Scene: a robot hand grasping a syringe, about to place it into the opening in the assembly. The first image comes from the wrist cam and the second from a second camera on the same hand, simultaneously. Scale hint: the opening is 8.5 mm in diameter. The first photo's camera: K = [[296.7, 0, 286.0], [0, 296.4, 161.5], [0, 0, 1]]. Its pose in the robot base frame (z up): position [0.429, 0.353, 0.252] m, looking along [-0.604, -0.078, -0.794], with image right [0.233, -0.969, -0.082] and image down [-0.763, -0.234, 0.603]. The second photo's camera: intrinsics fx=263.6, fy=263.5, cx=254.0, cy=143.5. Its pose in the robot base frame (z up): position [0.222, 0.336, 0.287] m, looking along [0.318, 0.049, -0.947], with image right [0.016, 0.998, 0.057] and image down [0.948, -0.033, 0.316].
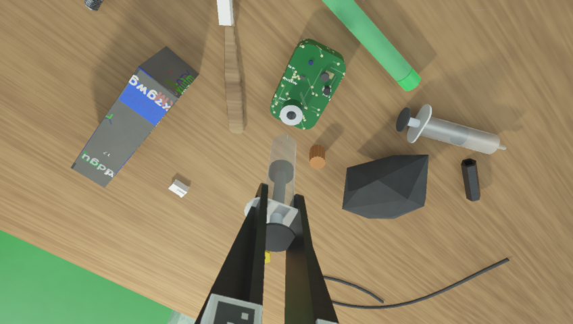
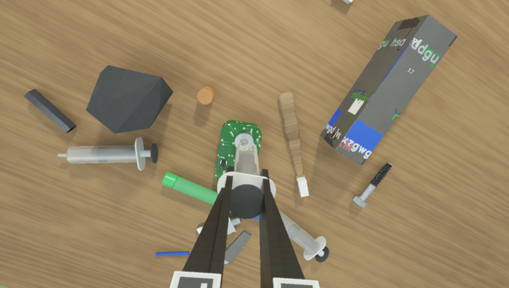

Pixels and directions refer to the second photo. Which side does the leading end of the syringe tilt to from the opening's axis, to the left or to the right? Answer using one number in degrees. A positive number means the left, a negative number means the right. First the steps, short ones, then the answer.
Leading end at (246, 145)
50 mm back along its center line: (246, 166)
If it were straight, that would be at (248, 166)
The difference has a component of 1.9 px to the left
At about 1.31 px/mm, that's 1.9 / 1.31 = 1.5 mm
Its rear end leans asin(1.5 / 50) = 2° that way, so its leading end points to the right
Answer: -2

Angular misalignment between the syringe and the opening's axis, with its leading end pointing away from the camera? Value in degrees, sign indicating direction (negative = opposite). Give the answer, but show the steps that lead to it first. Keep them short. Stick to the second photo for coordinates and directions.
If it were straight, the syringe would be seen about 19° from end-on
It's seen about 19° from end-on
Its rear end leans 19 - 19 = 0°
Answer: 0

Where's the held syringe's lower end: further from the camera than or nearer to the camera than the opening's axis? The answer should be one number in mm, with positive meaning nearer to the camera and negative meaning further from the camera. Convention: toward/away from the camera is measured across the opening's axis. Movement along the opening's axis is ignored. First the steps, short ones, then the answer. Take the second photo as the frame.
The second photo: leading end at (246, 145), opening at (244, 142)
The first photo: leading end at (285, 135), opening at (291, 115)
Let g be the gap along the axis, d the offset away from the second photo's camera, and s the offset to the right in the second photo
s ≈ 2.3 mm
In the second photo it looks 3.1 mm out along the axis: 0.31 g + 0.95 d - 0.01 s = 3.1
In the first photo it looks 16.2 mm out along the axis: 0.48 g - 0.88 d - 0.06 s = 16.2
Solving: g = 25.1 mm, d = -4.9 mm
Answer: 4.9

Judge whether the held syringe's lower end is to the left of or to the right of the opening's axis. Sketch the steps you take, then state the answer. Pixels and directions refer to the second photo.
Leading end at (246, 145), opening at (244, 142)
Gap along the axis ≈ 25.2 mm
Pushed straight in, it lands at (245, 137)
Its miss has a component of 2.2 px to the right
Scale that way ≈ 0.97 px/mm
Offset = 2.2 / 0.97 = 2.3 mm
Answer: right

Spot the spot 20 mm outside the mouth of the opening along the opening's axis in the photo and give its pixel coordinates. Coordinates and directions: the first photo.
(289, 127)

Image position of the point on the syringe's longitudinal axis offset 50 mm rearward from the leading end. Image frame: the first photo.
(280, 175)

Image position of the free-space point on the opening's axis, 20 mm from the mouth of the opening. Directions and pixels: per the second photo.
(244, 148)

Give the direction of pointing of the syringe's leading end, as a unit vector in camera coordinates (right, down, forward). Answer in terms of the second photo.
[-0.03, -0.32, 0.95]

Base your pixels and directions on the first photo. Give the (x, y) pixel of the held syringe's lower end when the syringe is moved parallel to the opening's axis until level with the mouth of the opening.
(287, 119)

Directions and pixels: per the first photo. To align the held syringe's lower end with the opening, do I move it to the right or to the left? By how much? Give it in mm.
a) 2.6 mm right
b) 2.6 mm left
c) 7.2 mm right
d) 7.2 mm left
a

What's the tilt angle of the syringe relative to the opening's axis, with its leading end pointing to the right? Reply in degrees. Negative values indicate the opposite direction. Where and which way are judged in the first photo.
-2

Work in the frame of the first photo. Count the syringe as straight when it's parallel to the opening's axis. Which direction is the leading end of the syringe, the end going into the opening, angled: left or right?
left
